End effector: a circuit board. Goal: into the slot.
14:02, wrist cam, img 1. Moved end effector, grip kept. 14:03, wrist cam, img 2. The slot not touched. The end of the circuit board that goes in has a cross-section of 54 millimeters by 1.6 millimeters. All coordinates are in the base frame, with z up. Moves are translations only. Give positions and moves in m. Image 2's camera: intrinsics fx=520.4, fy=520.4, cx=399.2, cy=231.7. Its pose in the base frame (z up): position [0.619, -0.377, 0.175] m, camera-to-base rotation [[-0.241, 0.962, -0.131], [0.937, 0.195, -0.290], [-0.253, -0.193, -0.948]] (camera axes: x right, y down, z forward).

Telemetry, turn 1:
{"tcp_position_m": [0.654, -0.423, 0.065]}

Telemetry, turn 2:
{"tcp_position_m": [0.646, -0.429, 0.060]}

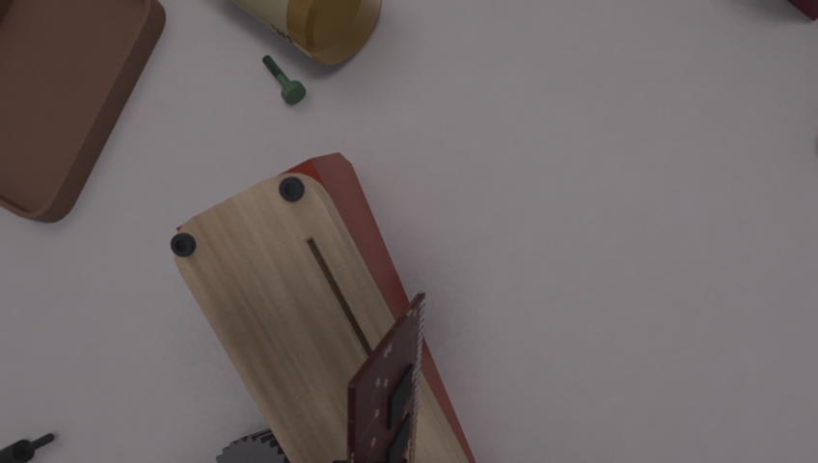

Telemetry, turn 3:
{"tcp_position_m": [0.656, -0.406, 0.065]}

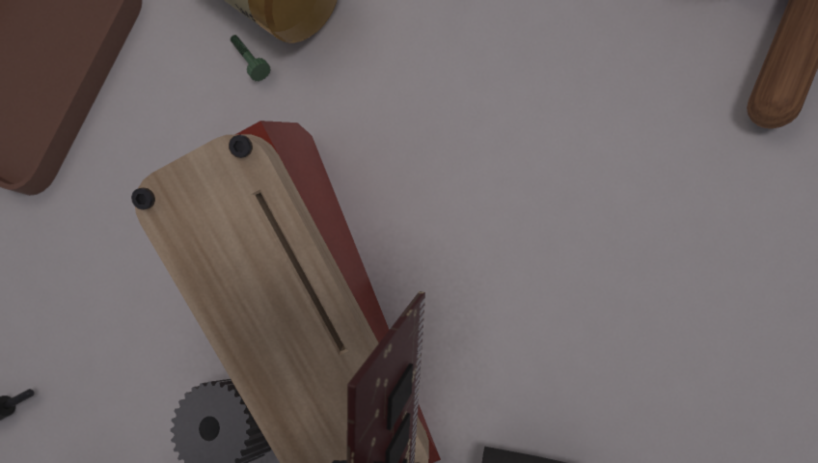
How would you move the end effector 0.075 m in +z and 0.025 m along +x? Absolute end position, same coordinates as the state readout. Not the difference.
[0.681, -0.406, 0.140]
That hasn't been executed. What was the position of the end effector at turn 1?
[0.654, -0.423, 0.065]
